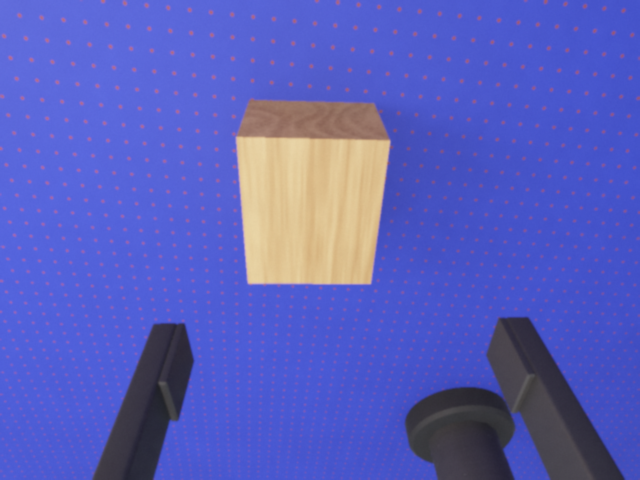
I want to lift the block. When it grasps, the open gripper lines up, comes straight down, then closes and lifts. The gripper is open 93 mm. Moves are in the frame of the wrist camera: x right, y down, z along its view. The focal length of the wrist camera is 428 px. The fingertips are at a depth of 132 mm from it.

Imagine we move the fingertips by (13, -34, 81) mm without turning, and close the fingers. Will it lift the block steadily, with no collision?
No.

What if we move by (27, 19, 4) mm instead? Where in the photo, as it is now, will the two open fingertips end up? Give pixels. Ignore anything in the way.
(281, 399) and (571, 392)

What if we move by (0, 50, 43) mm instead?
(222, 439) and (449, 433)

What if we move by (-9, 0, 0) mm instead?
(160, 341) and (461, 336)

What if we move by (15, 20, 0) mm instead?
(240, 405) and (540, 398)

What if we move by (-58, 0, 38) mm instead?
(71, 318) and (307, 314)

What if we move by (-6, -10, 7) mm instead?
(179, 304) and (464, 300)

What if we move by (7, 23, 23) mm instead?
(228, 389) and (483, 383)

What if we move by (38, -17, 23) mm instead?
(314, 278) and (569, 274)
